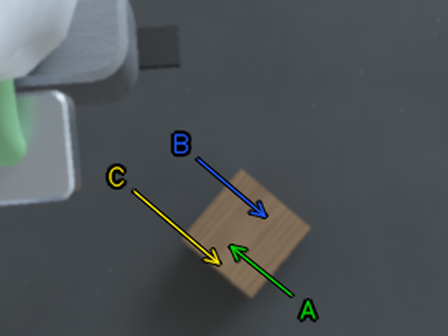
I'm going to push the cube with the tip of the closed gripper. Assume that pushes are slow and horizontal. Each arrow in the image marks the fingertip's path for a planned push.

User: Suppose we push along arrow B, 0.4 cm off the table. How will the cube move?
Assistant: It slides, and turns clockwise by about 45° (seen from above).
